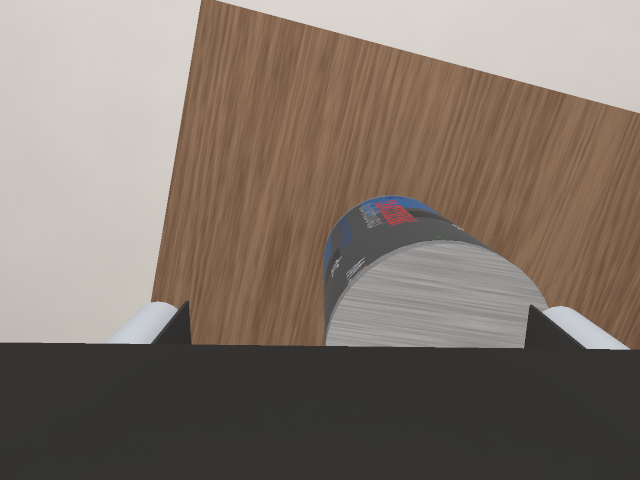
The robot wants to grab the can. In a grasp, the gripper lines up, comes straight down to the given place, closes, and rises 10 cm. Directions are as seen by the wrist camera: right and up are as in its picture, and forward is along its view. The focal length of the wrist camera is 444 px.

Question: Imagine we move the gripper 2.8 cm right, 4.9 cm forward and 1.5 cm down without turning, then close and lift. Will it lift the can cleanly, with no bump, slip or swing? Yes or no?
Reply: Yes

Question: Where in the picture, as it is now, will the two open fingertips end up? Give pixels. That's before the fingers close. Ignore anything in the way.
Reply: (304, 345) and (538, 347)

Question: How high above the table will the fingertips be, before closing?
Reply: 9.0 cm

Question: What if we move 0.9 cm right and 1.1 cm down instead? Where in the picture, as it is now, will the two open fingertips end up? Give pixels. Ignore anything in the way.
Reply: (226, 372) and (561, 376)

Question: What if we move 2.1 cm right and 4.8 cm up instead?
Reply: (271, 145) and (606, 149)

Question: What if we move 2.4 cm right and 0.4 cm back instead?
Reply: (282, 334) and (628, 338)

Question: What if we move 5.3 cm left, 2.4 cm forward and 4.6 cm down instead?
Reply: (43, 461) and (320, 464)

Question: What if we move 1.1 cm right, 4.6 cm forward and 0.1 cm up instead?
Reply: (258, 303) and (496, 306)

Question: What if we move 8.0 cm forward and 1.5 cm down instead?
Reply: (243, 327) and (441, 329)

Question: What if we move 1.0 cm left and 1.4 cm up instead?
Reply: (152, 277) and (486, 281)

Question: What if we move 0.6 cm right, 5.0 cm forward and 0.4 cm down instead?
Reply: (245, 314) and (479, 316)
